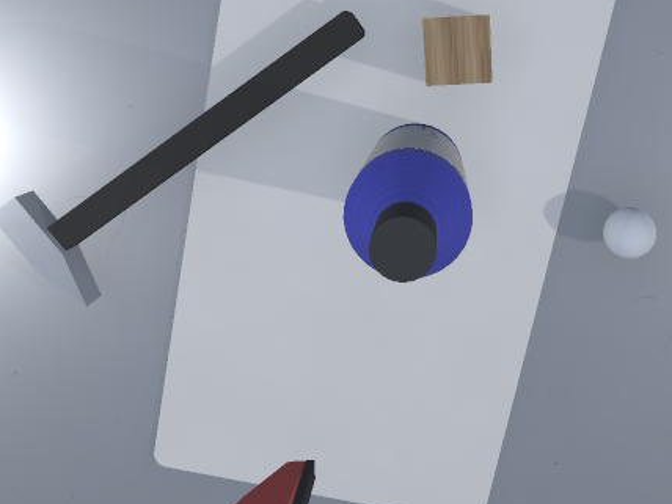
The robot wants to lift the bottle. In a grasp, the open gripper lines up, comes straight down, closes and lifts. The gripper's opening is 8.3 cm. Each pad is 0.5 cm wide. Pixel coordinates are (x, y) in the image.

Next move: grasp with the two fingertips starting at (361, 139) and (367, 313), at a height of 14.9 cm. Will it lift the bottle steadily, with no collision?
No
